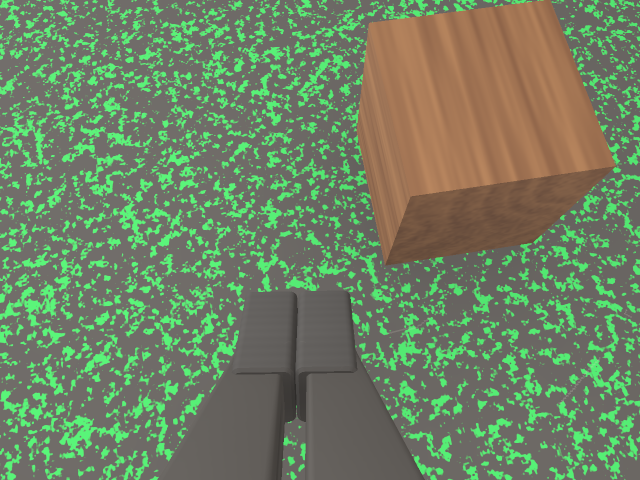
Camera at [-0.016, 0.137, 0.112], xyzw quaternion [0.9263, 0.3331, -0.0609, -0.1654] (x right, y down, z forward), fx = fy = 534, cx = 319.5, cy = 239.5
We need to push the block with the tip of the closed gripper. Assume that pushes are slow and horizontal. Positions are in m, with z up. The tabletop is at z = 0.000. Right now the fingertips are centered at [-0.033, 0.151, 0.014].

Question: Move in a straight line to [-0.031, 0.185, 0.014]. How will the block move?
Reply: It slides, and turns counterclockwise by about 5° (seen from above).
